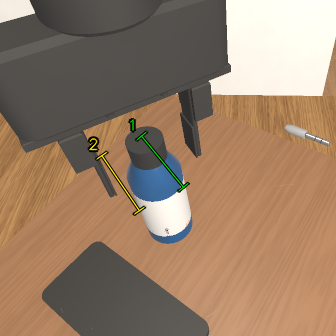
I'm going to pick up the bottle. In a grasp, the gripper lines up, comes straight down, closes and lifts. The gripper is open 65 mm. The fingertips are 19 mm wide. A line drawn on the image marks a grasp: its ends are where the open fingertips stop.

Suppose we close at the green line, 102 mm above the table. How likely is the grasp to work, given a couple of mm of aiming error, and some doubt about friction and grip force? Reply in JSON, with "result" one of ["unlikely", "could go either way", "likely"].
{"result": "likely"}
